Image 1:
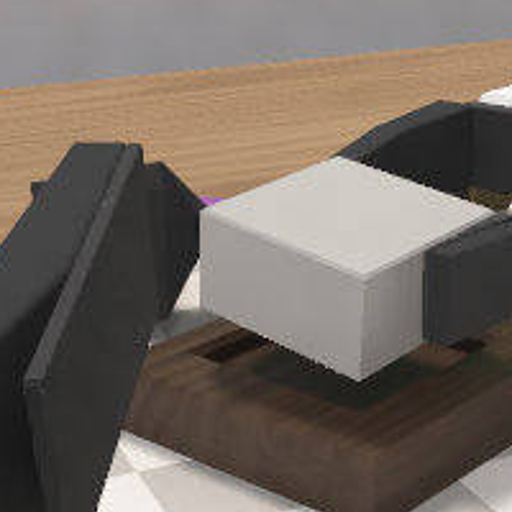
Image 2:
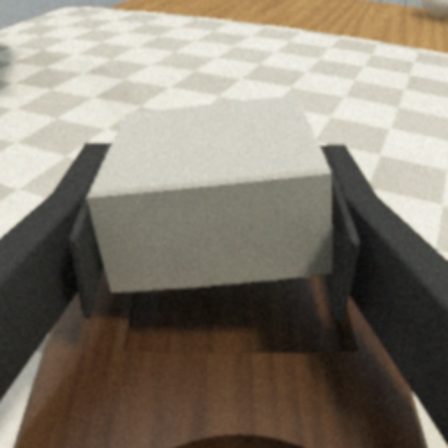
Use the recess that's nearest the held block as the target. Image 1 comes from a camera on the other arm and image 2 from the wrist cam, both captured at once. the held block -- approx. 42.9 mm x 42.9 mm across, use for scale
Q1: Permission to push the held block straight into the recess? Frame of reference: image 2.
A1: Not yet. Swing the held block's tail end 7.3° right and 3.6° closer to the camera, pivoting on its leading end. Shift the held block 0.35 cm right and 0.38 cm closer to the camera. Then push it straight in.
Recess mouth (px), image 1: (345, 343)
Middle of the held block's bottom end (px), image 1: (345, 308)
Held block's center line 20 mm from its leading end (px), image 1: (349, 221)
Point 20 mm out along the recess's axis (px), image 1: (344, 255)
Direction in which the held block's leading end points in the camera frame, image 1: [-0.05, 0.92, 0.39]
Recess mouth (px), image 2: (234, 274)
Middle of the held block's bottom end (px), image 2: (220, 228)
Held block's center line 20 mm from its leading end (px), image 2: (210, 147)
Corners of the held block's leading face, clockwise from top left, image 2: (142, 194), (300, 178), (328, 274), (115, 292)
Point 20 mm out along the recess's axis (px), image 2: (237, 201)
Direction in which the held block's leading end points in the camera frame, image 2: [0.13, 0.90, 0.41]
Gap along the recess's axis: 1.01 cm
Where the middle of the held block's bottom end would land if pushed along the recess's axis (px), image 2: (220, 263)
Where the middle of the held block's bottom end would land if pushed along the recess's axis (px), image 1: (345, 353)
